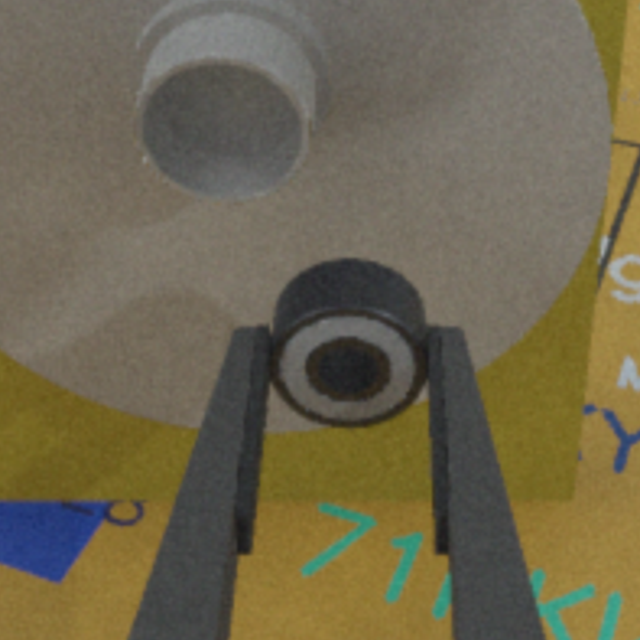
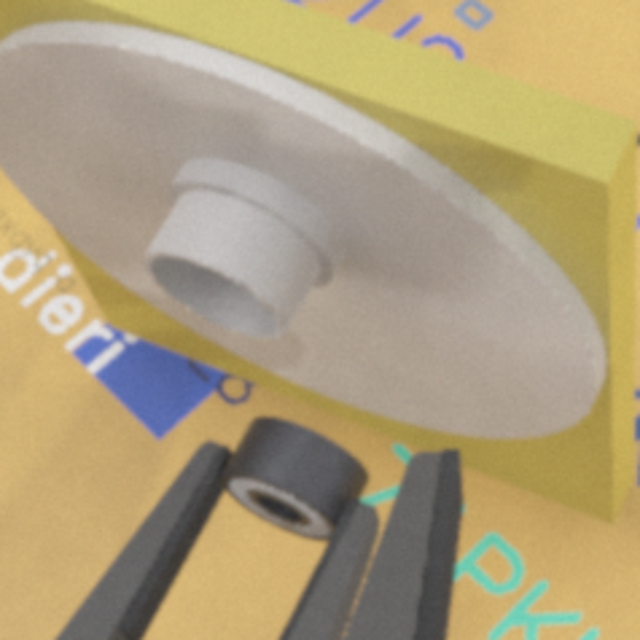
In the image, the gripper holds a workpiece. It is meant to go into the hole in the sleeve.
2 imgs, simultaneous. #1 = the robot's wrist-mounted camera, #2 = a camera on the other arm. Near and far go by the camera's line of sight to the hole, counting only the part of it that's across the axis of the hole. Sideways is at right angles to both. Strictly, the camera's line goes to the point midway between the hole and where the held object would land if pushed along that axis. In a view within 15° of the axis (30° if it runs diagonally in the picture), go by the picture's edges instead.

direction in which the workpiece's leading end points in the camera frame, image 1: [0.00, -0.48, 0.88]
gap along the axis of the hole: 0.9 cm
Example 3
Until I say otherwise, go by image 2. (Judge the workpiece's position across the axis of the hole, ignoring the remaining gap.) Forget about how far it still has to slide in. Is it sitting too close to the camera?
No
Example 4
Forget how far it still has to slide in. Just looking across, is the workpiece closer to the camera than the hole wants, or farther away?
farther away
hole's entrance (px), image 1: (222, 132)
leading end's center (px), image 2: (310, 452)
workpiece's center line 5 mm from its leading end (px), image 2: (294, 481)
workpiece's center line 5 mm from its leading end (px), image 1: (349, 345)
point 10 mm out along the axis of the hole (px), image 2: (178, 356)
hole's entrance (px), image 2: (213, 297)
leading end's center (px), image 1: (350, 320)
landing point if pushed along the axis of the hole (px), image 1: (351, 275)
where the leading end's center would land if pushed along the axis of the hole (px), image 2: (337, 400)
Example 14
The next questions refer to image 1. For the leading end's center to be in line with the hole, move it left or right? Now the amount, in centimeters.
left, 1.9 cm
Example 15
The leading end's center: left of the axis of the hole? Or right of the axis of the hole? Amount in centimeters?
right, 1.9 cm
